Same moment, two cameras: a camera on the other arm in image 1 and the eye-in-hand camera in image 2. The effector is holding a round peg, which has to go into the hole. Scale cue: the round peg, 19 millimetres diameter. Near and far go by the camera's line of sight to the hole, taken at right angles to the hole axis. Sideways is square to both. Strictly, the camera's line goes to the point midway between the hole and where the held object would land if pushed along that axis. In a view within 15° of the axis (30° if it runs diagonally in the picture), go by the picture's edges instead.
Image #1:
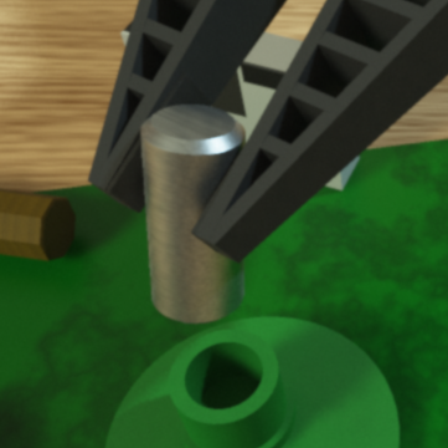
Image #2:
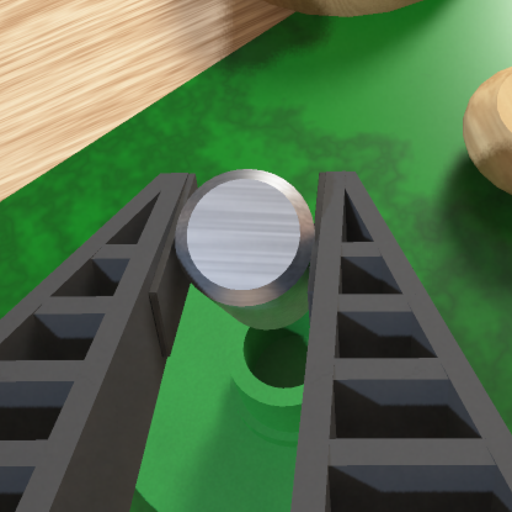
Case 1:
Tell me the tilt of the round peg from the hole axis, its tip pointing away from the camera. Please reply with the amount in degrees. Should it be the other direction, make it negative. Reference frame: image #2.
18.6
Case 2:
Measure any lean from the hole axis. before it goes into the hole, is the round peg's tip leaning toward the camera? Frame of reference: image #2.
no
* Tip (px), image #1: (198, 301)
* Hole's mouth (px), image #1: (224, 374)
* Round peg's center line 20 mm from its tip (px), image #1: (196, 224)
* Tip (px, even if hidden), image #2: (269, 278)
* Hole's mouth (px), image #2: (287, 345)
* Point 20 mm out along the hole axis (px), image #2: (277, 306)
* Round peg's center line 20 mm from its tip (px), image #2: (259, 261)
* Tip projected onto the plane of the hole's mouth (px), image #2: (286, 345)
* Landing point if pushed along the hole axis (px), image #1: (224, 374)
